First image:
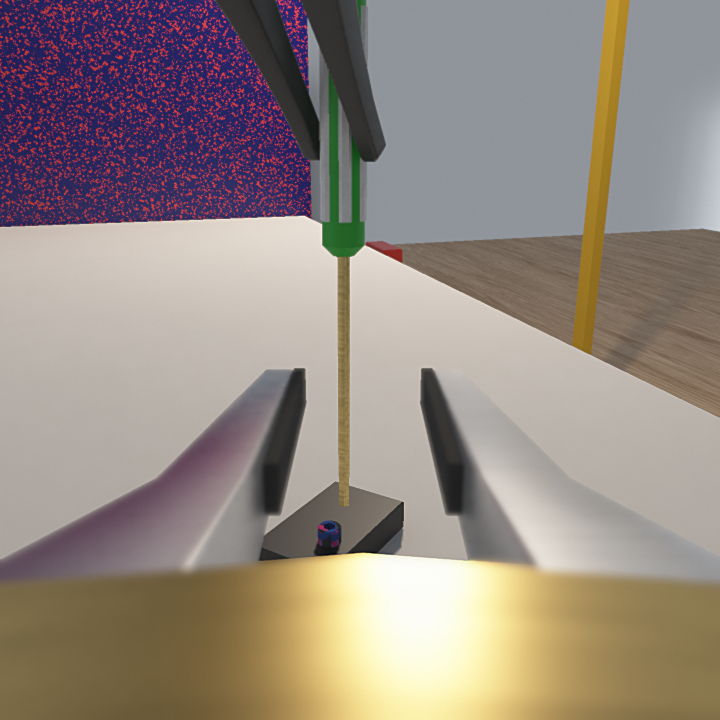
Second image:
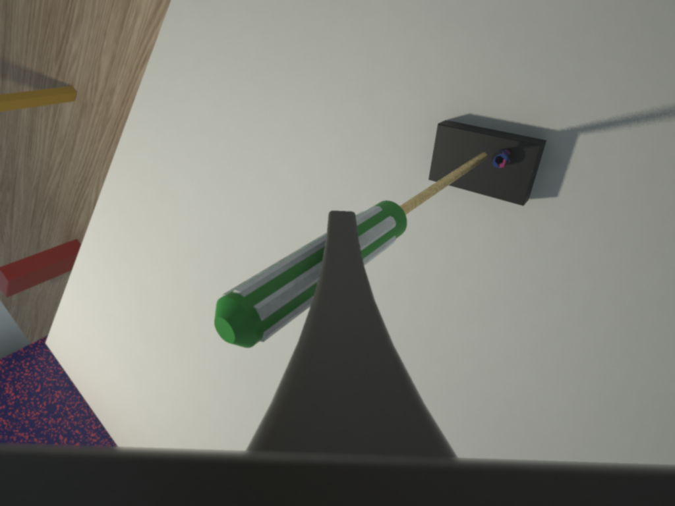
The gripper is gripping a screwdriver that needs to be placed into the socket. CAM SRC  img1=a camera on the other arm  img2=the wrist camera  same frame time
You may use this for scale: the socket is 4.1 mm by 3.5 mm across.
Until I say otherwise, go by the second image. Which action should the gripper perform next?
Move the screwdriver 5.6 mm right and 2.3 mm down in the image. Then slide it straight in.
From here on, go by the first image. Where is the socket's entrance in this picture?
[329, 526]
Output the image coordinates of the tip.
[344, 504]
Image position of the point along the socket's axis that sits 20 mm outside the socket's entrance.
[328, 469]
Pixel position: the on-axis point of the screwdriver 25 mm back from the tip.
[343, 432]
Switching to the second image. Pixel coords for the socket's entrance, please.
[499, 160]
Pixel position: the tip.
[483, 155]
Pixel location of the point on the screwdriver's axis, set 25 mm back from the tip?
[461, 170]
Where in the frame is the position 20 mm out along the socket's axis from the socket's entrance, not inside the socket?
[484, 171]
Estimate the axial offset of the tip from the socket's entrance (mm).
5.4 mm
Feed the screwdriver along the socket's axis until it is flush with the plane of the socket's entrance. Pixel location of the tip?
[487, 153]
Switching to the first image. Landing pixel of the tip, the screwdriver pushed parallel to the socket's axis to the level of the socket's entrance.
[344, 519]
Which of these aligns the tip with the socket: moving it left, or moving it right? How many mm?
Left, 4.7 mm
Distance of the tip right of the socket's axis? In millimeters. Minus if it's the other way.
4.7
